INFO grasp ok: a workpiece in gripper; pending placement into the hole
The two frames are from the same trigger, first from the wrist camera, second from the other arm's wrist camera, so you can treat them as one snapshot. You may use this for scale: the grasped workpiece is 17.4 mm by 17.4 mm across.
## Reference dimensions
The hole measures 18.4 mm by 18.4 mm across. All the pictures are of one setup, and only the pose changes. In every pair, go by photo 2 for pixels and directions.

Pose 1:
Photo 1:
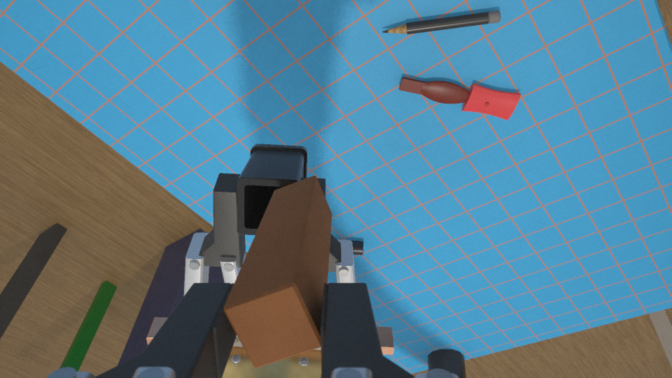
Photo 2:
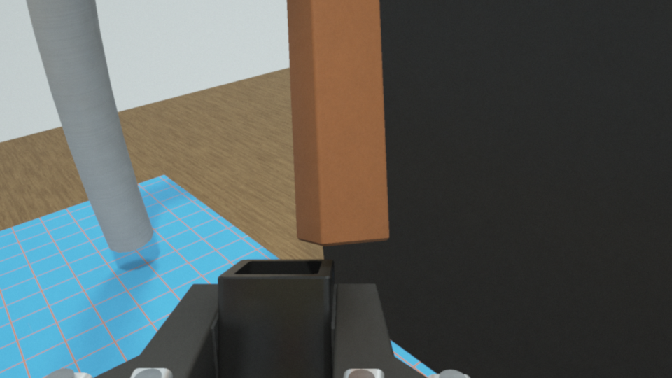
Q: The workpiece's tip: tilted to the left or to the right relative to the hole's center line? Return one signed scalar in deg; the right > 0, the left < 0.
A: 2
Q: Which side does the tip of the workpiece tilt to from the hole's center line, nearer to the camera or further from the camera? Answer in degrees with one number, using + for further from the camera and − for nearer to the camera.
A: 0
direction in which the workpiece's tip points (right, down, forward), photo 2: [0.04, 1.00, 0.01]
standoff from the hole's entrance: 5.6 mm

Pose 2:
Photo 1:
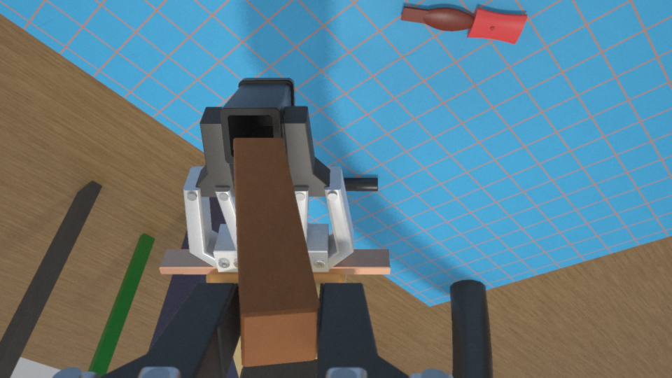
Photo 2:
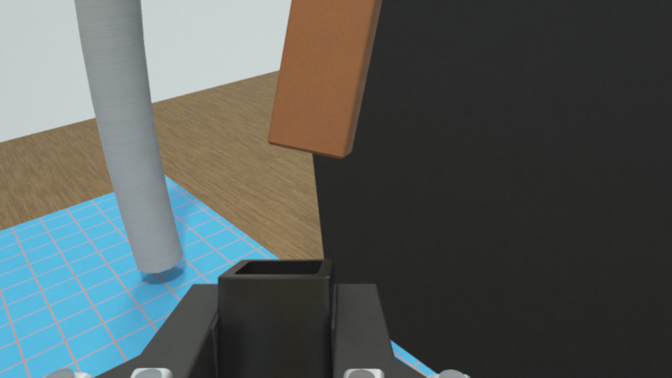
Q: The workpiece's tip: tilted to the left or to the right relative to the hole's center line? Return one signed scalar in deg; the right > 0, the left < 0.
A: -11
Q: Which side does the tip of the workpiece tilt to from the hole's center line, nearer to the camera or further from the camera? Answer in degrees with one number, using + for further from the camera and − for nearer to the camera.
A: 10
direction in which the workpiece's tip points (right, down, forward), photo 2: [-0.19, 0.97, 0.17]
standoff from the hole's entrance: 27.5 mm

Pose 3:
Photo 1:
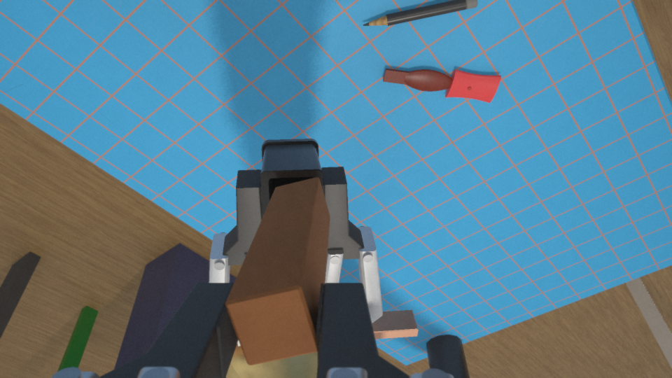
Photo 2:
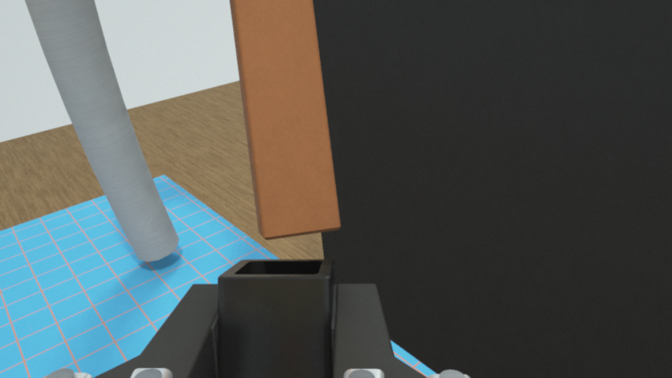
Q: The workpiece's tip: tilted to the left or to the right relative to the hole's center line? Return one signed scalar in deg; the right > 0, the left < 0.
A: 7
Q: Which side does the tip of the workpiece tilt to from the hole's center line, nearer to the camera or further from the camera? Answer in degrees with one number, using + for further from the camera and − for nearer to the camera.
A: -1
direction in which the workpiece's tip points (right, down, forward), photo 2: [0.12, 0.99, 0.01]
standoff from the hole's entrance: 8.0 mm

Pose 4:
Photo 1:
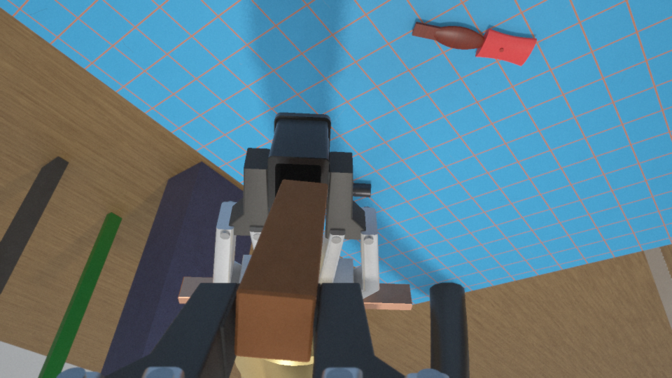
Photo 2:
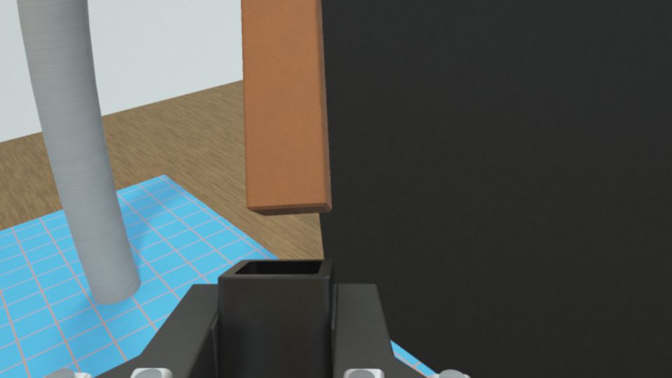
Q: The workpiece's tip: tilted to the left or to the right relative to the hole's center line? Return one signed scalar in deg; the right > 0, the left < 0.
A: 2
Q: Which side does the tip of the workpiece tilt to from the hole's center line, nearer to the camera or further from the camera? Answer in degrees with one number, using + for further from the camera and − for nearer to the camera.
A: -9
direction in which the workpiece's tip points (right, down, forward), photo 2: [0.05, 0.99, -0.14]
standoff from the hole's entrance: 13.1 mm

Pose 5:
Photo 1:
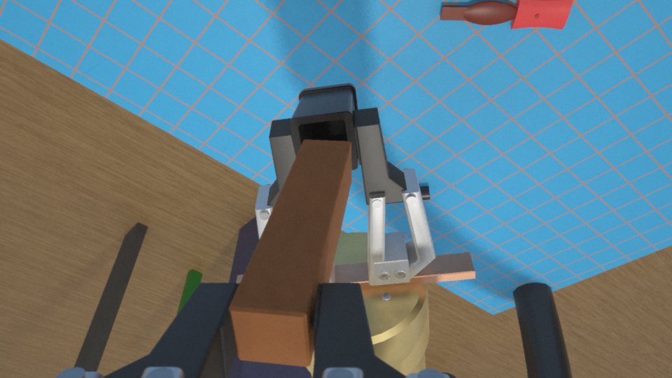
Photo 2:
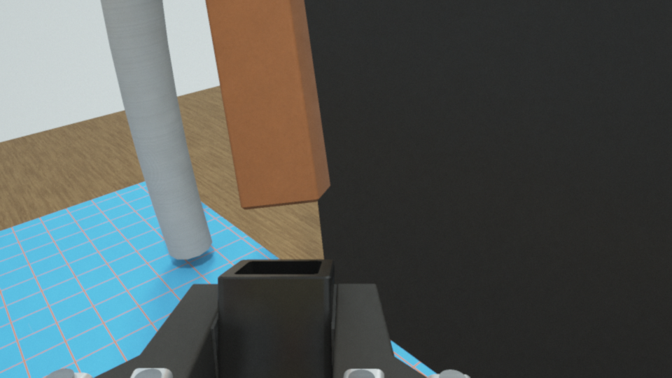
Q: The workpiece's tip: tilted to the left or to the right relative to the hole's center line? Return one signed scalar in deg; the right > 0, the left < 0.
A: 8
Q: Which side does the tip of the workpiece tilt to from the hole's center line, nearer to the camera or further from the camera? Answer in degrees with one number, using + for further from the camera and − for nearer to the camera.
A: 8
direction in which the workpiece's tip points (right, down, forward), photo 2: [0.14, 0.98, 0.16]
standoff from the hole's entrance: 16.1 mm

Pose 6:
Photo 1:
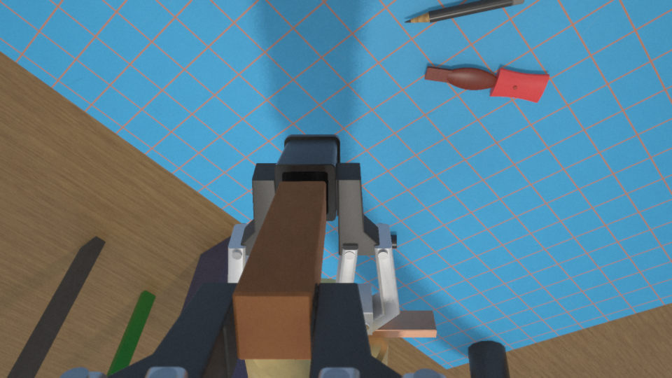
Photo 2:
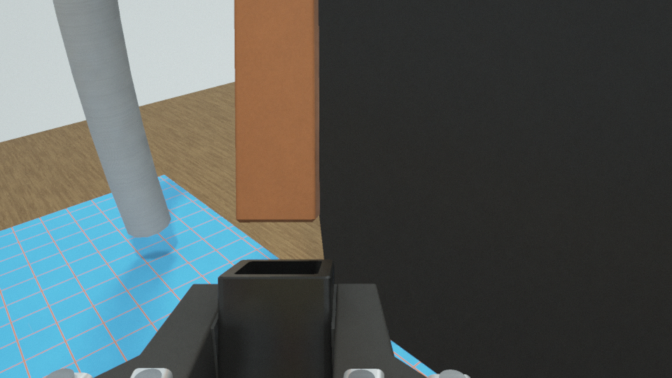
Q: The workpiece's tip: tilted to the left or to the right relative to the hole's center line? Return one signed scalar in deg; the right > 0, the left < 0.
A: 0
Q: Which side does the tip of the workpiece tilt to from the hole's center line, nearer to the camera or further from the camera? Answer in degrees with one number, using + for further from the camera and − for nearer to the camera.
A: 0
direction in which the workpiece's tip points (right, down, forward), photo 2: [0.01, 1.00, 0.01]
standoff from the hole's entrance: 11.1 mm
